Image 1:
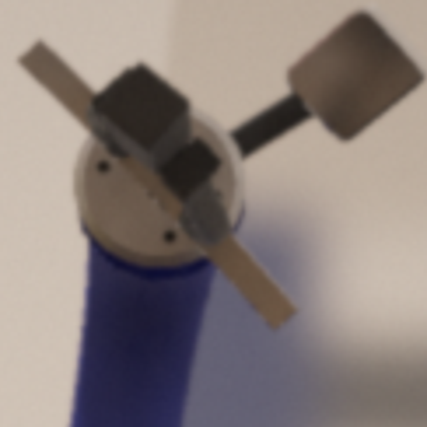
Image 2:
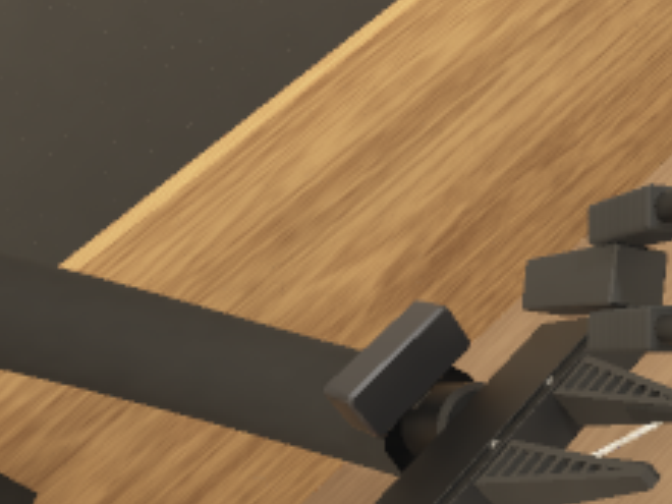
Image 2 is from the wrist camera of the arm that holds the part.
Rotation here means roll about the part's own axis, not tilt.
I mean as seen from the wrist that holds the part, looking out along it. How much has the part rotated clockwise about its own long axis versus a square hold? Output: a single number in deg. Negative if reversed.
6.0
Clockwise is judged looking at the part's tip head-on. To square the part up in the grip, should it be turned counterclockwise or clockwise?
Clockwise
